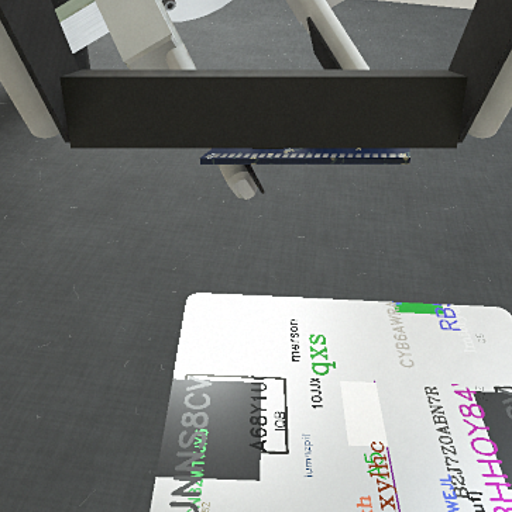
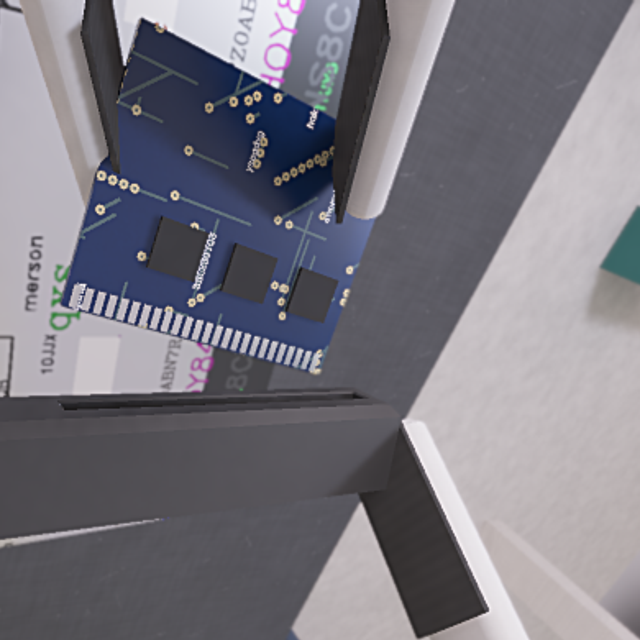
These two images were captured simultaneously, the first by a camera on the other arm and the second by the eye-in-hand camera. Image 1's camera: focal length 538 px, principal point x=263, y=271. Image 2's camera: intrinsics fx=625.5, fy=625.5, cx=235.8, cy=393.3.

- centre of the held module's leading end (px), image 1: x=300, y=161
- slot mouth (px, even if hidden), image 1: x=299, y=103
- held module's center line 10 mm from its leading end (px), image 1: x=306, y=151
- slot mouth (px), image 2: x=230, y=399
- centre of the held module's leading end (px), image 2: x=202, y=343
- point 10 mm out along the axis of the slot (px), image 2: x=238, y=339
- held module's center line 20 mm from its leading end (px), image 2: x=237, y=234
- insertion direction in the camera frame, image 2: [-0.13, 0.95, 0.28]
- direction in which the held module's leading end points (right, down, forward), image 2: [-0.32, 0.93, 0.18]
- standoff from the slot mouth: 5.7 mm
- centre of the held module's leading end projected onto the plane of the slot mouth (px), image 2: x=198, y=373
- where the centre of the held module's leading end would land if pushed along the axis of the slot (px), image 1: x=302, y=167

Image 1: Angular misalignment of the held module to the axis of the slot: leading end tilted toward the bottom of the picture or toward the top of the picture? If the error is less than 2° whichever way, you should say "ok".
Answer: ok

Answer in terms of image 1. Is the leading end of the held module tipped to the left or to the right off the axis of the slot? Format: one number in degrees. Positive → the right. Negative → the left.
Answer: -12

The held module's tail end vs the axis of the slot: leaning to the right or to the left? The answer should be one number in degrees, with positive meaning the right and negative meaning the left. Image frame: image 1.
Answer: 12

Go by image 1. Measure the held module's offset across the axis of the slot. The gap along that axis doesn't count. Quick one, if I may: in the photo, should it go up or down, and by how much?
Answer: Up, 14.5 mm

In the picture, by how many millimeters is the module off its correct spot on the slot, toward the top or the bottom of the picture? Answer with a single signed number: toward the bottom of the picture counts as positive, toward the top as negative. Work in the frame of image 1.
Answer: +14.5 mm

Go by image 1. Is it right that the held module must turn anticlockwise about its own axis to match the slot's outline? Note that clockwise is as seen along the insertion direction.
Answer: yes

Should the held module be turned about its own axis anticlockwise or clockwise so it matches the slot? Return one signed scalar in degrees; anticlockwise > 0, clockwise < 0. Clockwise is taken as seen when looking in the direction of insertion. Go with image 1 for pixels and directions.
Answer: 3

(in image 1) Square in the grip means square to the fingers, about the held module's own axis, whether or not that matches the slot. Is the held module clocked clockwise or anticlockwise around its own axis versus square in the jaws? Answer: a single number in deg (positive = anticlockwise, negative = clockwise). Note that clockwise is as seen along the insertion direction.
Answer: 26
